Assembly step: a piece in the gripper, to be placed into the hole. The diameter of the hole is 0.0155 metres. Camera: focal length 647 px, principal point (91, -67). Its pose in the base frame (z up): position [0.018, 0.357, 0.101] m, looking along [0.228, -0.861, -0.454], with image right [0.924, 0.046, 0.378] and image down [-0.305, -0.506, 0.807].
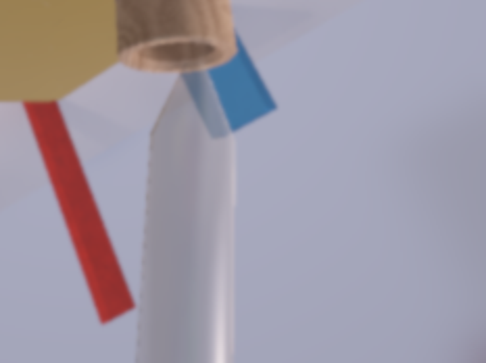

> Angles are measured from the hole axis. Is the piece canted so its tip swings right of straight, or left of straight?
Right

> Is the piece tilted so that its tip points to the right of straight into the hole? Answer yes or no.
yes

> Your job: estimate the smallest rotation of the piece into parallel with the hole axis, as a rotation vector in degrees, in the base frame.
[-1, 7, 0]

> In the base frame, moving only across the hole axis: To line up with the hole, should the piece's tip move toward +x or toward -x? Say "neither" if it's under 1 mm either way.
-x

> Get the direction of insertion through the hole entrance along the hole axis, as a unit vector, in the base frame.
[0.36, 0.04, -0.93]

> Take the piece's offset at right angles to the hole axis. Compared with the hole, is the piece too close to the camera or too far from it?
Too close

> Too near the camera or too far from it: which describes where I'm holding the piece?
Too near the camera.

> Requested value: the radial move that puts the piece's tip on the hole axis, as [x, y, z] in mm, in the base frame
[-2.4, -3.7, -1.1]

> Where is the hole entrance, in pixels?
(176, 57)

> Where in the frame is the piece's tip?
(194, 64)

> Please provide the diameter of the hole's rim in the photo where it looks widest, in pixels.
80

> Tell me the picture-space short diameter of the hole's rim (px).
24

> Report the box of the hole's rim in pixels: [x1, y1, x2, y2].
[137, 44, 216, 68]

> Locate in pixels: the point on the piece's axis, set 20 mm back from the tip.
(190, 176)

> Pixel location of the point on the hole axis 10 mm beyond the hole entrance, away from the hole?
(181, 108)

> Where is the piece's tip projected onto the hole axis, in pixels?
(177, 70)

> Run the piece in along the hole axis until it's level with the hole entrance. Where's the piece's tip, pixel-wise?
(193, 51)

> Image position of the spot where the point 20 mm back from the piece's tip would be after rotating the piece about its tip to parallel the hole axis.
(205, 177)
